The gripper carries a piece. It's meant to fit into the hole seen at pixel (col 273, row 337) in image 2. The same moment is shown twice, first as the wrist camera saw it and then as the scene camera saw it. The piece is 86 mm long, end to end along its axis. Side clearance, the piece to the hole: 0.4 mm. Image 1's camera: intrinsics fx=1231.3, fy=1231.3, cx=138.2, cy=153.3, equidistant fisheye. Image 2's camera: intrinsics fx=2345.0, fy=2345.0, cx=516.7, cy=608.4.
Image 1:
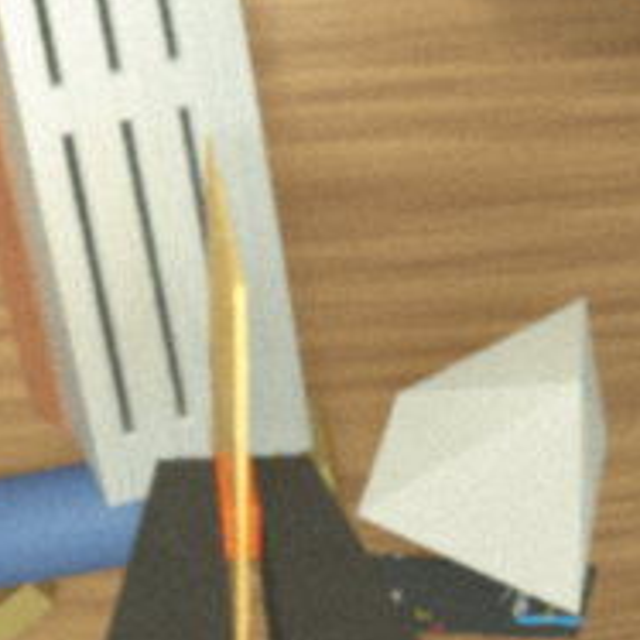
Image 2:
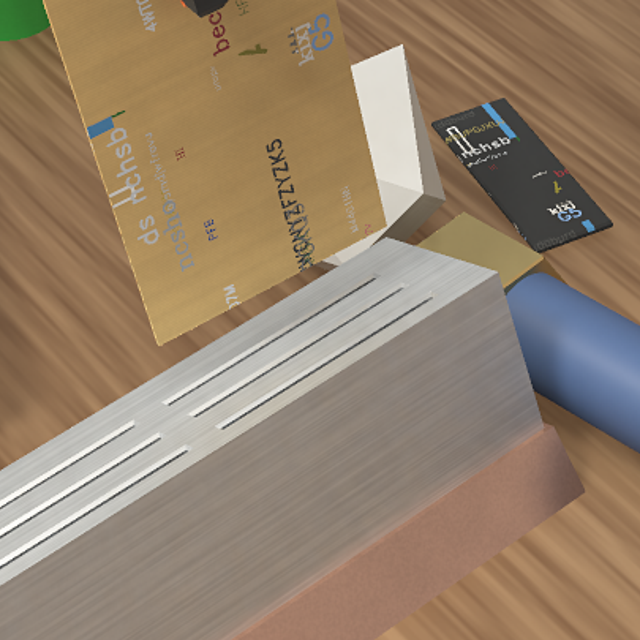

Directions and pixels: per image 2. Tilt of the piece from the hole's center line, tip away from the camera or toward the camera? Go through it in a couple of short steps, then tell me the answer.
If it were straight, the piece would be seen about 66° from end-on
It's seen about 52° from end-on
Its tail end leans 66 - 52 = 14° toward the camera, so its tip points away from the camera
=> away
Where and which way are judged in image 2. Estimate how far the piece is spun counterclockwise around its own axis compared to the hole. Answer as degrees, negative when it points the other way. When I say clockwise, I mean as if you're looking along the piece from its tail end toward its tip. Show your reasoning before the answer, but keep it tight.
Across its tip, its midline runs from (164, 342) to (380, 229)
Matched to the hole, that would run from (175, 351) to (369, 220)
So it's rolled about 9° clockwise
=> -9
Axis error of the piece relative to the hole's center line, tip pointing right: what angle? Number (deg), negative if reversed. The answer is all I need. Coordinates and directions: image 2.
-3
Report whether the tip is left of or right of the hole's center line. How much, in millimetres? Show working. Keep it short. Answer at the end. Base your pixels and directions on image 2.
Tip at (274, 284), hole at (273, 337)
Gap along the axis ≈ 12.4 mm
Pushed straight in, it lands at (293, 337)
Its miss has a component of 17.9 px right
Scale that way ≈ 4.87 px/mm
Offset = 17.9 / 4.87 = 3.7 mm
=> 3.7 mm right
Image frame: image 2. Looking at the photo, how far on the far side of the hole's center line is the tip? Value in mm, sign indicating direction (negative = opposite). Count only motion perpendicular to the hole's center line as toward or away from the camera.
-3.0
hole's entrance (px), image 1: (212, 262)
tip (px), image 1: (210, 300)
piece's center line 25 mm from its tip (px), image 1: (217, 350)
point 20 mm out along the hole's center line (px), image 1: (248, 296)
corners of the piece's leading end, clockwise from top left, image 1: (204, 144), (210, 144), (216, 445), (211, 445)
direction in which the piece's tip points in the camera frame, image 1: [0.02, -0.17, 0.99]
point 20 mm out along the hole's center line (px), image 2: (243, 252)
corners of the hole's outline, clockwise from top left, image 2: (168, 399), (370, 276), (374, 278), (172, 401)
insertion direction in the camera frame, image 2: [0.25, 0.80, 0.55]
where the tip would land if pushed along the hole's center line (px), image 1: (190, 279)
